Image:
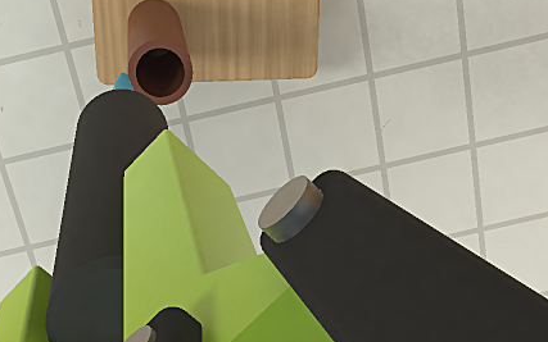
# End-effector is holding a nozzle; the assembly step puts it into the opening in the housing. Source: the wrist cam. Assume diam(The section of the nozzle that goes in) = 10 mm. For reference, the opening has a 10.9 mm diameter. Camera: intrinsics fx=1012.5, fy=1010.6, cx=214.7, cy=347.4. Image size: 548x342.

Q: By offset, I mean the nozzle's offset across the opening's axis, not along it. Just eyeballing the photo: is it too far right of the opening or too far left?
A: It's too far left.

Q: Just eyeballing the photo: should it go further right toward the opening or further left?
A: It should go further right.
